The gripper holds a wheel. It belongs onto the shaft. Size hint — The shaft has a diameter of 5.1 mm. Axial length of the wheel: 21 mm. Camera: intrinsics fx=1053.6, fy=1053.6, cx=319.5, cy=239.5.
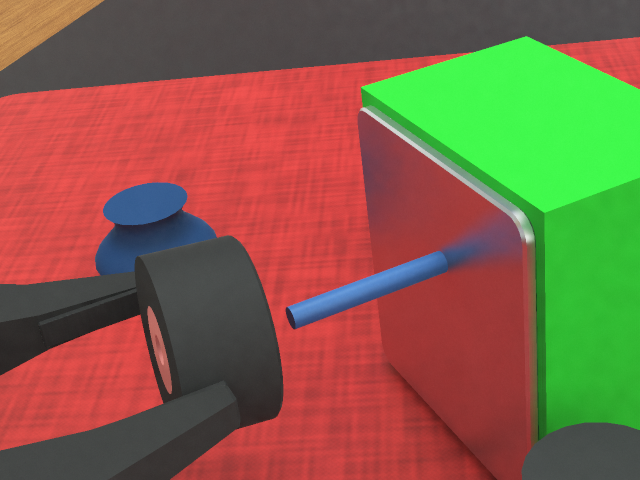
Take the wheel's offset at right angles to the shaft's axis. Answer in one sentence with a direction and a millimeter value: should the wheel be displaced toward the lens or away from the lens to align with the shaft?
It should be displaced 5 mm toward the lens.
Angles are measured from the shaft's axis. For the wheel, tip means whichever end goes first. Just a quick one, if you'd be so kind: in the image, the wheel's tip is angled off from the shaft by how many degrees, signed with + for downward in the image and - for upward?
+6°
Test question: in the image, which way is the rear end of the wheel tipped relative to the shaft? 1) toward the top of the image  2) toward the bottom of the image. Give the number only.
1
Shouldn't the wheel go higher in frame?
No
